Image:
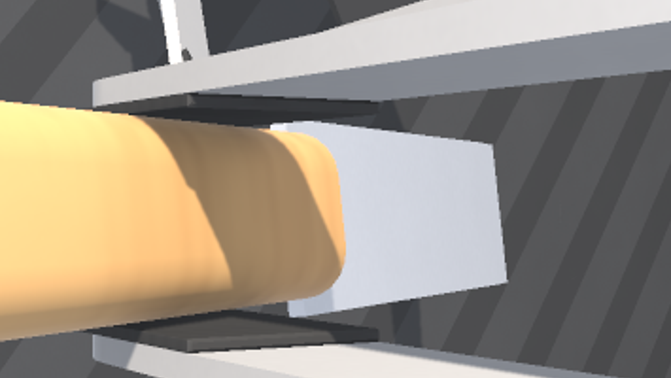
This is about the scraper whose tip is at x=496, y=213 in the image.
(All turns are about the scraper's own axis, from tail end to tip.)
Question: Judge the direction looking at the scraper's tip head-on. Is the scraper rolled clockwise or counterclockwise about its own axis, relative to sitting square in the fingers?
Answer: Clockwise
